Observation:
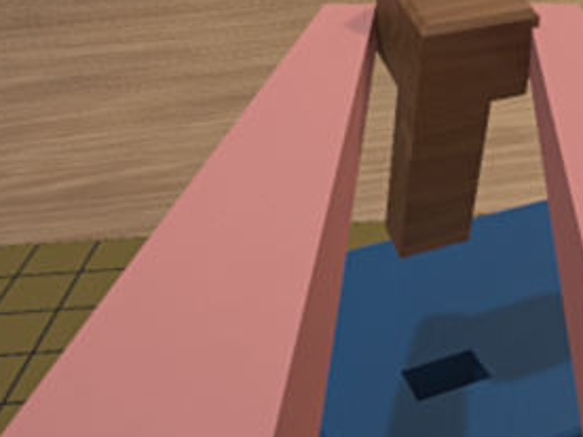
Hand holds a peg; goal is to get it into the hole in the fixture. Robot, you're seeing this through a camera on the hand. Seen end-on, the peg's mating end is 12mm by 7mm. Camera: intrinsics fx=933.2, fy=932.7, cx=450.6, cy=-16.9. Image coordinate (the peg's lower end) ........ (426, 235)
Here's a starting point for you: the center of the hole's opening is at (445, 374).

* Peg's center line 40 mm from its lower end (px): (451, 37)
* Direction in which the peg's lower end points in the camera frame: [-0.10, 0.84, 0.53]
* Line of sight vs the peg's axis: 43°
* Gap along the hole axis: 27.1 mm
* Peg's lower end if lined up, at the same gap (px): (437, 233)
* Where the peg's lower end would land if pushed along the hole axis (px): (434, 376)
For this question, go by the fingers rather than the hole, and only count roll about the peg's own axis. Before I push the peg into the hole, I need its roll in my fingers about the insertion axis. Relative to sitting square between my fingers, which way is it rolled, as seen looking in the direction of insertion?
Counterclockwise
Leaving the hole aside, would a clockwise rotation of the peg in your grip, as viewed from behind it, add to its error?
No
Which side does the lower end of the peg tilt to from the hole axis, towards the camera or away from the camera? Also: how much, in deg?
Away, 18°
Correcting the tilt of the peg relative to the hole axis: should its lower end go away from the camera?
No
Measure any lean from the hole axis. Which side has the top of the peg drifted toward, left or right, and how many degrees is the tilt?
Right, 7°
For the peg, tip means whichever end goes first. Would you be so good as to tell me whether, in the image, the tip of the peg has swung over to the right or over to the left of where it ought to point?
It has swung 7° over to the left.
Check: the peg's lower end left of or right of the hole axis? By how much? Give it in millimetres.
Left, 1.9 mm
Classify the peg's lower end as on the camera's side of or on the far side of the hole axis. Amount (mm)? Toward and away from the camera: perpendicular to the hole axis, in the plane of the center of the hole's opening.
Camera's side, 0.4 mm
